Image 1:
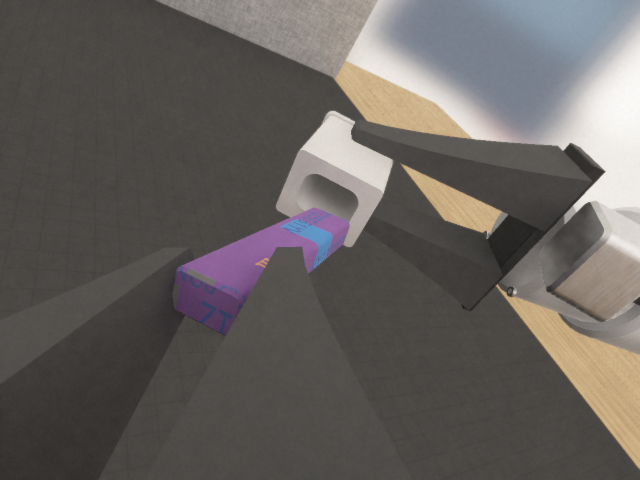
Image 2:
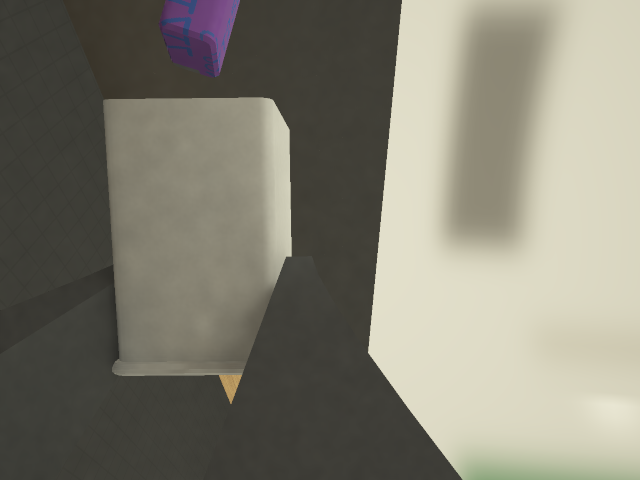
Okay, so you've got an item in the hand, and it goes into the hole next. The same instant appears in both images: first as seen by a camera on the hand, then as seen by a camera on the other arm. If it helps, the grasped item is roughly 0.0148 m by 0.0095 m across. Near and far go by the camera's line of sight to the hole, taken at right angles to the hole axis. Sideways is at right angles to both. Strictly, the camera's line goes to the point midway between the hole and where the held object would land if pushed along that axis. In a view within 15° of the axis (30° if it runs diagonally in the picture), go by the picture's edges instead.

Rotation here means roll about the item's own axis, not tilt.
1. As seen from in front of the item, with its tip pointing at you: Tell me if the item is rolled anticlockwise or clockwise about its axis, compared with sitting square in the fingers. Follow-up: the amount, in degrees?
anticlockwise, 20°
